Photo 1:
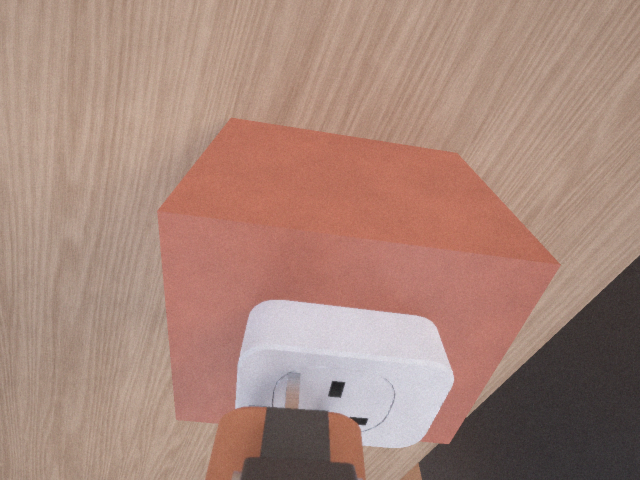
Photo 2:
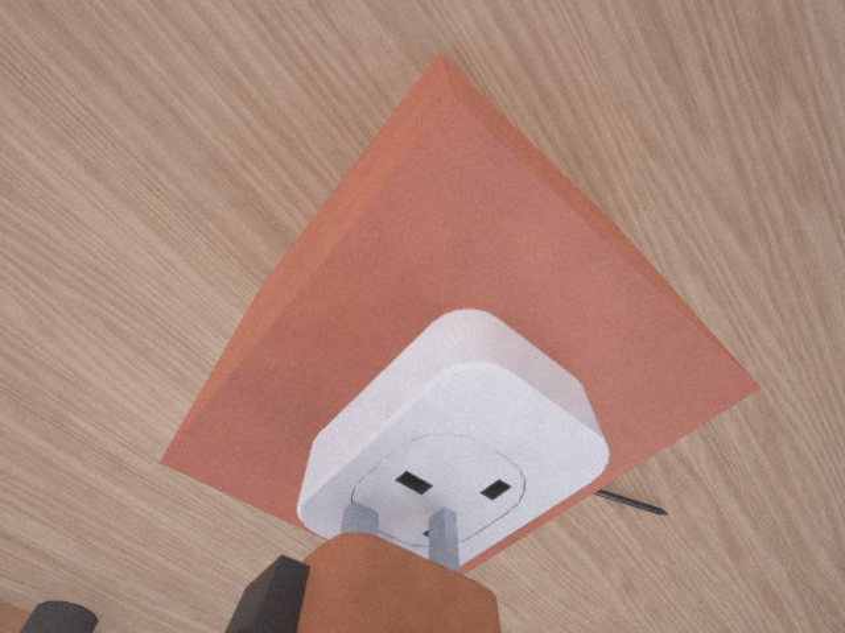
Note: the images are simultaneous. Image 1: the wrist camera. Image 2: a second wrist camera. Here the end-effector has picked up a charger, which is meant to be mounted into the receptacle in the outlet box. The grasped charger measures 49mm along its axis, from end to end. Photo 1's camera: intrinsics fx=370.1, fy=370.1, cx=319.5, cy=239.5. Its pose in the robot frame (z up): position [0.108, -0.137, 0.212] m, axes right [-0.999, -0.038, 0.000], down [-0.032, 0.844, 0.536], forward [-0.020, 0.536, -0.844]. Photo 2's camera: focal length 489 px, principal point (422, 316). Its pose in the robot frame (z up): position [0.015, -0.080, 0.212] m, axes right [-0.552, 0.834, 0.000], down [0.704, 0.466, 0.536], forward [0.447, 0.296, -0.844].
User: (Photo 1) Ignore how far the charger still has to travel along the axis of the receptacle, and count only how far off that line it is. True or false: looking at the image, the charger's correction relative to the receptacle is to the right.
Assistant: True

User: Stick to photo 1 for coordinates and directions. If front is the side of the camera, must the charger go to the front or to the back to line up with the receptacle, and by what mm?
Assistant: To the back, 6 mm.

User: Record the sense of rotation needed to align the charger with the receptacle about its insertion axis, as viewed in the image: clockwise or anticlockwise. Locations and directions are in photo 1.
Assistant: clockwise
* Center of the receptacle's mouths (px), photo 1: (332, 402)
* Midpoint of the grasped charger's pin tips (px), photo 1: (291, 393)
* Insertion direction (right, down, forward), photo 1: [0.00, -0.54, 0.84]
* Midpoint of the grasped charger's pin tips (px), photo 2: (386, 520)
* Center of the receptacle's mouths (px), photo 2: (437, 495)
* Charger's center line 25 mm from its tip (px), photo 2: (378, 625)
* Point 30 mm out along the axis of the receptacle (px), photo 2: (441, 624)
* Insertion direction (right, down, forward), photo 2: [0.00, -0.54, 0.84]
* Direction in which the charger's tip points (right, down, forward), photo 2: [0.00, -0.54, 0.84]
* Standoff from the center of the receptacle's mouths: 1 mm
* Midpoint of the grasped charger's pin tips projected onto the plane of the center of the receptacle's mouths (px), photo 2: (386, 517)
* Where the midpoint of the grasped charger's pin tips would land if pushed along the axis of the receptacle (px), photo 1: (291, 390)
